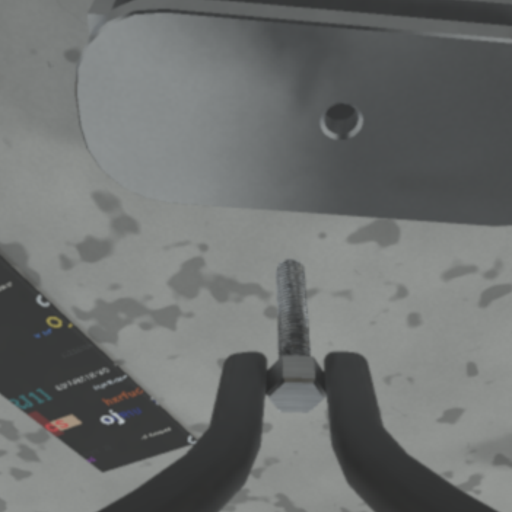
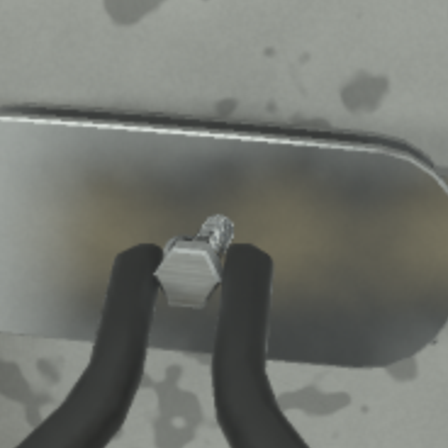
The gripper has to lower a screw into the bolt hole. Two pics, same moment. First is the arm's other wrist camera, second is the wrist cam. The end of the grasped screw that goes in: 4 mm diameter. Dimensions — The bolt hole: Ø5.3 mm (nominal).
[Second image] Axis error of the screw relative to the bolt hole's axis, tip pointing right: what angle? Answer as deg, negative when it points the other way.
+2
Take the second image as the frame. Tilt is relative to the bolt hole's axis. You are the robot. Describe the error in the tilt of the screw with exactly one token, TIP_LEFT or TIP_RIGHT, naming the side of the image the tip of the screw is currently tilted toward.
TIP_RIGHT
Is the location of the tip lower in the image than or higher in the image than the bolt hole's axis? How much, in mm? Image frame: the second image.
9.0 mm higher
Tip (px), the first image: (290, 269)
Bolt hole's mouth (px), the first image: (341, 121)
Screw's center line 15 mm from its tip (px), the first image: (294, 350)
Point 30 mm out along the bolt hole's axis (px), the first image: (353, 249)
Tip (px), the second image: (218, 230)
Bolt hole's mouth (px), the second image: (185, 256)
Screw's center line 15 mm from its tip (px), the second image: (198, 261)
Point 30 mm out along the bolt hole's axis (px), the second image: (149, 317)
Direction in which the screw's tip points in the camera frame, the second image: [0.03, -0.29, 0.96]
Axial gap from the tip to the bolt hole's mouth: 23.4 mm
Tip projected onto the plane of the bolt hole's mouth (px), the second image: (237, 194)
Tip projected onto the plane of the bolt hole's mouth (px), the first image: (290, 172)
